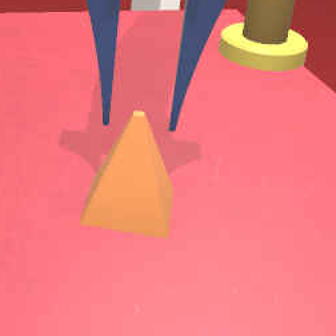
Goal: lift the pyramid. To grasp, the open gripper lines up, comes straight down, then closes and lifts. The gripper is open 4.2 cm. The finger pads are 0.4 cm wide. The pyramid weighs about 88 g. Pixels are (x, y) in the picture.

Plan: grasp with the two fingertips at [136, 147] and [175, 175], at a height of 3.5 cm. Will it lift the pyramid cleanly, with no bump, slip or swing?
No
